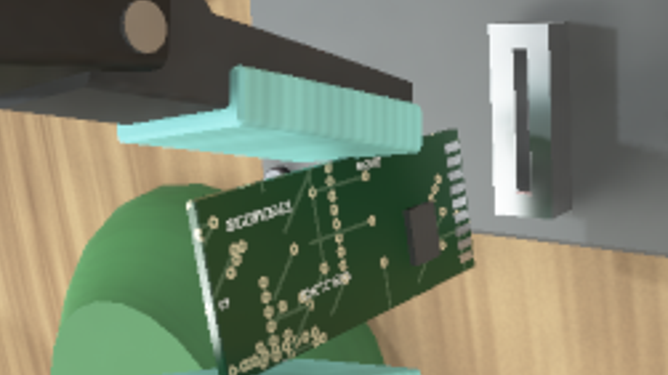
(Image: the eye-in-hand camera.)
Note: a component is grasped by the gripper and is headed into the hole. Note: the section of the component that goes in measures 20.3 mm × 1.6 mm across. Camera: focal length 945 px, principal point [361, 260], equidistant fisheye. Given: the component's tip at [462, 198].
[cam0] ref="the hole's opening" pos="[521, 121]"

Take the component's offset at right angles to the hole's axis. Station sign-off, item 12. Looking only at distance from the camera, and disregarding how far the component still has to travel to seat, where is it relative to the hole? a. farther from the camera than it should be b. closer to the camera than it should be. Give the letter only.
a
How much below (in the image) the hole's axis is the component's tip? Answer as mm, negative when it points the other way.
7.5
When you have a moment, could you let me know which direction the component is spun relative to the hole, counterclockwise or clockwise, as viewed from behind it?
Counterclockwise
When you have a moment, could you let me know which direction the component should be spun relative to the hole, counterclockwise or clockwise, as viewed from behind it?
Clockwise
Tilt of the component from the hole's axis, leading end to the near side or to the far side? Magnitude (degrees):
near side, 1°
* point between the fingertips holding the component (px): [358, 260]
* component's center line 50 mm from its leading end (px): [212, 294]
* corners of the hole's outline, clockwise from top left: [511, 49], [525, 49], [529, 193], [516, 191]
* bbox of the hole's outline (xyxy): [511, 49, 529, 193]
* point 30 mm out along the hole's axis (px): [406, 157]
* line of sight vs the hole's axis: 28°
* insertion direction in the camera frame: [0.59, -0.26, 0.76]
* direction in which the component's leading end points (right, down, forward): [0.60, -0.25, 0.76]
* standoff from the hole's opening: 5.7 mm
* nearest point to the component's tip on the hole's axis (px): [502, 127]
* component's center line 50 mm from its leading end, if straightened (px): [219, 299]
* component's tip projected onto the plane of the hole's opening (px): [481, 190]
